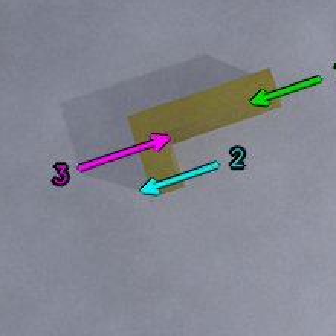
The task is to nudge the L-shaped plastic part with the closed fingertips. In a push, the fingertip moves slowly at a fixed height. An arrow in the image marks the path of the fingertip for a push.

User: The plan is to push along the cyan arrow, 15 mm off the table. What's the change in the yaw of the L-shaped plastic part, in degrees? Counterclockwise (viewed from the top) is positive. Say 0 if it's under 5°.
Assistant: -29
